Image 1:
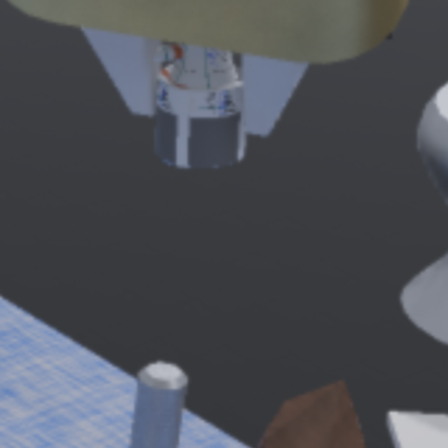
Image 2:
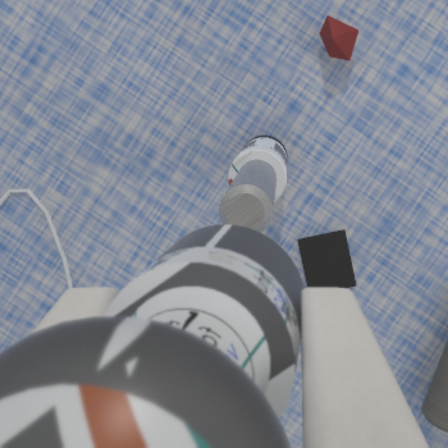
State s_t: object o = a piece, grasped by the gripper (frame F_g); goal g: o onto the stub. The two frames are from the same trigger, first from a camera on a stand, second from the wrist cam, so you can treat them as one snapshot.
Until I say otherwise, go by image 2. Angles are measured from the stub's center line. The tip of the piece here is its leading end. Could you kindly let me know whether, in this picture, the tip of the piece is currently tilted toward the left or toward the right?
The tip is tilted toward the right.
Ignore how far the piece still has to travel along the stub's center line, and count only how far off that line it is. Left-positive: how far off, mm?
-1.9 mm
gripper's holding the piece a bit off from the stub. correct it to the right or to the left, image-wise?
to the left
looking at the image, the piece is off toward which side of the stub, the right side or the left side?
the right side
